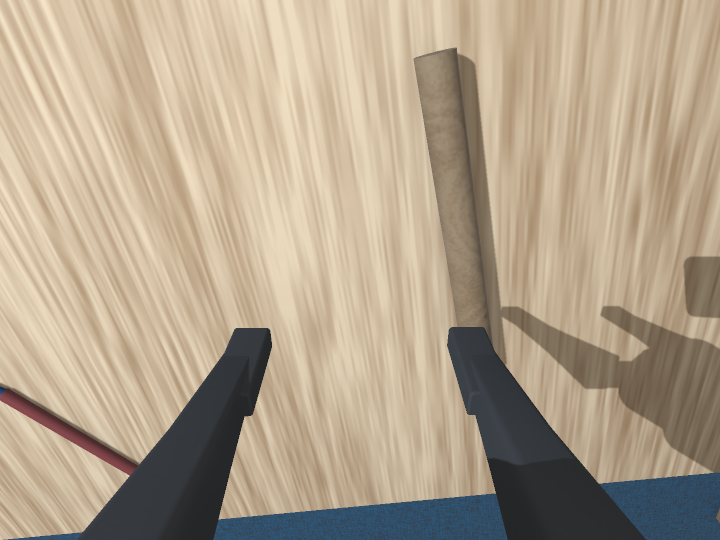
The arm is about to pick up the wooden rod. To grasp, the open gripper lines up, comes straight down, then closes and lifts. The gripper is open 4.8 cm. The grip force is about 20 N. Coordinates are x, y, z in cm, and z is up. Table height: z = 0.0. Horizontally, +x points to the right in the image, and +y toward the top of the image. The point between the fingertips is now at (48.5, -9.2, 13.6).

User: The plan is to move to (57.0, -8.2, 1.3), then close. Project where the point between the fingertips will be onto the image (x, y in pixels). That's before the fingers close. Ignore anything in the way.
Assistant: (523, 177)

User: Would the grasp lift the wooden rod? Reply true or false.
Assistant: false

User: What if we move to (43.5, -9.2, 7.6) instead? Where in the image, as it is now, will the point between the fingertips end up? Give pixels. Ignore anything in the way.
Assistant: (232, 246)

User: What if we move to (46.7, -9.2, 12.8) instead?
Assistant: (295, 319)

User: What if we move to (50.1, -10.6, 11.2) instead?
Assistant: (407, 328)

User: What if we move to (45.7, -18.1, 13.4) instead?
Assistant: (285, 527)

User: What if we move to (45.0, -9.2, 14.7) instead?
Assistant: (220, 362)

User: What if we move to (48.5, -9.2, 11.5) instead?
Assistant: (359, 295)

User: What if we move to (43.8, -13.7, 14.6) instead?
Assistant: (202, 477)

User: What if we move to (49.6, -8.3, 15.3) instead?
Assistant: (405, 350)
